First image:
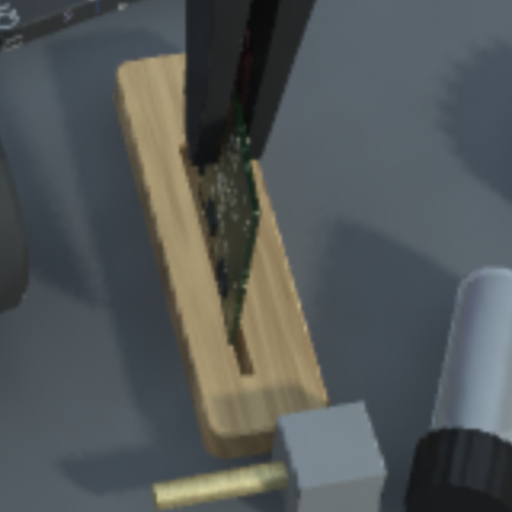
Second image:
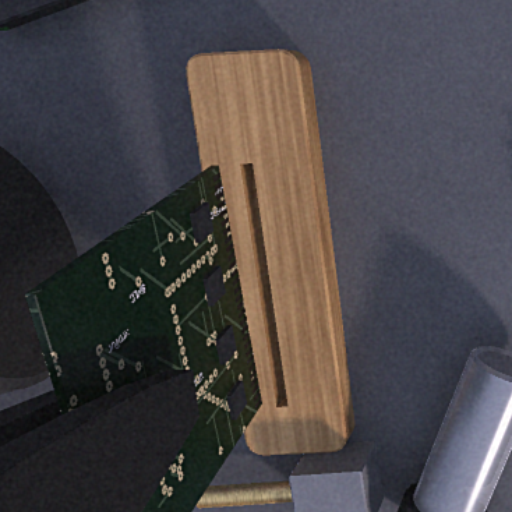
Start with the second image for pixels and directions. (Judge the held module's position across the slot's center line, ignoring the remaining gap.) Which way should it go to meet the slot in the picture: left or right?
Right
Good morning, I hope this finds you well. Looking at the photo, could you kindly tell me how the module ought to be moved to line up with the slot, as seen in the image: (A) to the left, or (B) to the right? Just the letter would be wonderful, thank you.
B
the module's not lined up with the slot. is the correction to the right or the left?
to the right
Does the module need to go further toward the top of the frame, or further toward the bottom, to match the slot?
Further toward the bottom
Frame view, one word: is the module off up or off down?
up
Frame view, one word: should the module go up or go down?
down
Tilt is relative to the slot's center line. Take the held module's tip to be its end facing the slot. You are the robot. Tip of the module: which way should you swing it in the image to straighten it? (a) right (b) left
b
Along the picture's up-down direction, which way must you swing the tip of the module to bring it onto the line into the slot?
Downward
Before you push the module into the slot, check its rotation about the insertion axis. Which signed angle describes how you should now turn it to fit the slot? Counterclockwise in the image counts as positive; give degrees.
+3°
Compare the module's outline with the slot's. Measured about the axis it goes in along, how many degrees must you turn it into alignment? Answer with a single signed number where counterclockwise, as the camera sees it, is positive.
+3 degrees
